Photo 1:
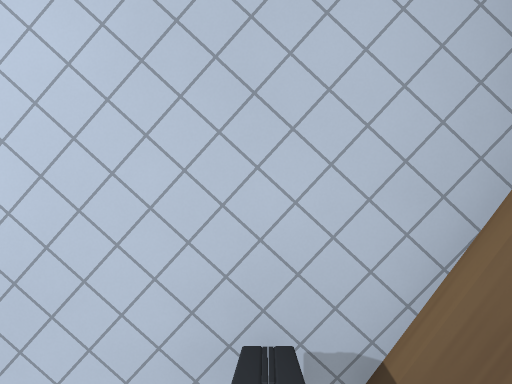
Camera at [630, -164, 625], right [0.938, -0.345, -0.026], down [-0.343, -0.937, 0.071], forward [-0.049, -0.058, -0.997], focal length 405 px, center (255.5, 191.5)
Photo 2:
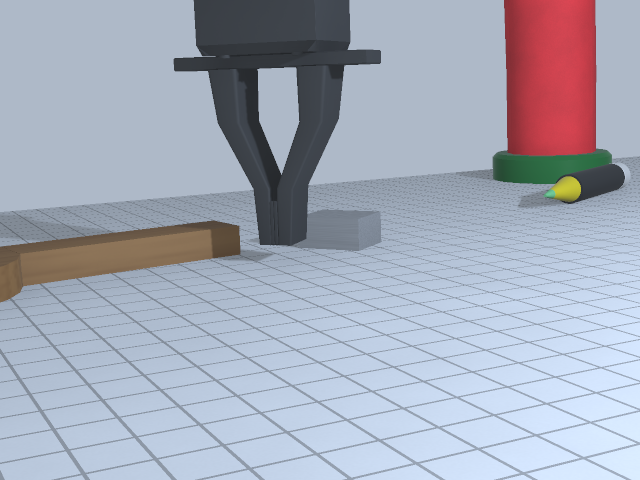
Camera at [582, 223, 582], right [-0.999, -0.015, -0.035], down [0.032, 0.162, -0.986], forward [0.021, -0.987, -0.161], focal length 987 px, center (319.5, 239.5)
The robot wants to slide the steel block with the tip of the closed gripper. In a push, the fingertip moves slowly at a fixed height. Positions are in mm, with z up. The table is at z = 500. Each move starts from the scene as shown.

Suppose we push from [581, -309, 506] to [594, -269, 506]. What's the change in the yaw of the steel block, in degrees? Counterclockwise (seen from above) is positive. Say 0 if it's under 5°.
42

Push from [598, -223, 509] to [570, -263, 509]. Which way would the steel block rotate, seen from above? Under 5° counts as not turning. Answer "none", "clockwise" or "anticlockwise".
anticlockwise

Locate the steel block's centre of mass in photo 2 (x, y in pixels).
[340, 229]

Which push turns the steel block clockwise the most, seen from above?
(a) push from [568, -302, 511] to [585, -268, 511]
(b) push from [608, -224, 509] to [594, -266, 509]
(b)

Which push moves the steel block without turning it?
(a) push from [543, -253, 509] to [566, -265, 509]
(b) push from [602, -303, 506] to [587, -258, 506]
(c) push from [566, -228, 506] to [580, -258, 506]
(c)
